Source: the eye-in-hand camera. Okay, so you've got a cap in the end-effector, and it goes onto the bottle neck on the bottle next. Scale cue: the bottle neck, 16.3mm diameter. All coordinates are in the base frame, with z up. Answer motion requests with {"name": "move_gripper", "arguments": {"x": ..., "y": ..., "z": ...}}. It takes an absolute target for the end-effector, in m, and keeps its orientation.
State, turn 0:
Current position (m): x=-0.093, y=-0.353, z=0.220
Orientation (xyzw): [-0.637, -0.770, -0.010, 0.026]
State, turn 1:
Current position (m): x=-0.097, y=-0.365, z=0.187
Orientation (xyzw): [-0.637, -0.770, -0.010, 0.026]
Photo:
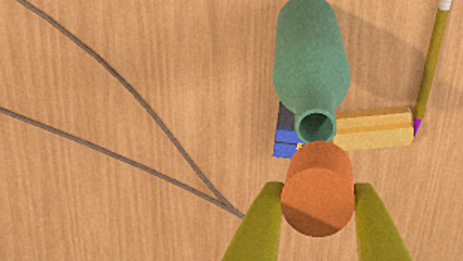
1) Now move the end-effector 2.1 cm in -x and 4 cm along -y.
{"name": "move_gripper", "arguments": {"x": -0.118, "y": -0.405, "z": 0.187}}
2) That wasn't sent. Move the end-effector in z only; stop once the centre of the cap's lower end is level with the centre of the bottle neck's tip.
{"name": "move_gripper", "arguments": {"x": -0.097, "y": -0.365, "z": 0.150}}
